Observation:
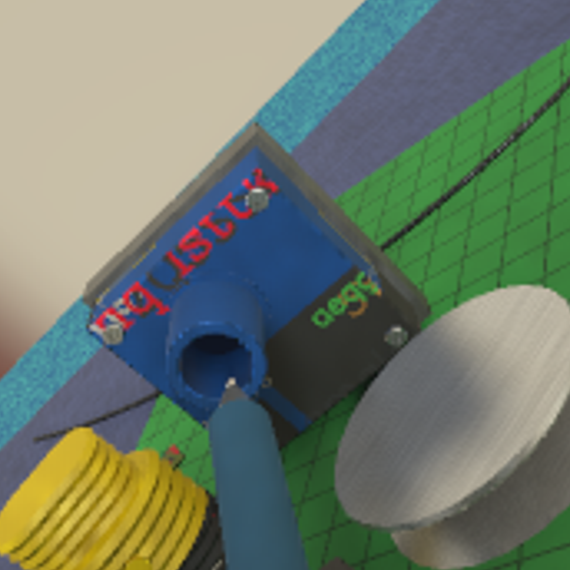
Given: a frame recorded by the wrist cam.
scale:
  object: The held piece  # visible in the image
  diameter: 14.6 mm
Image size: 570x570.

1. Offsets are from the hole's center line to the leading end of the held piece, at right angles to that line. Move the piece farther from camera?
No

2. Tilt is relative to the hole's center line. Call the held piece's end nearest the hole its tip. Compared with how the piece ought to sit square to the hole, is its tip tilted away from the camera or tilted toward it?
Away from the camera

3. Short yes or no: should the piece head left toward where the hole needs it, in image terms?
Yes

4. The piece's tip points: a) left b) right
a
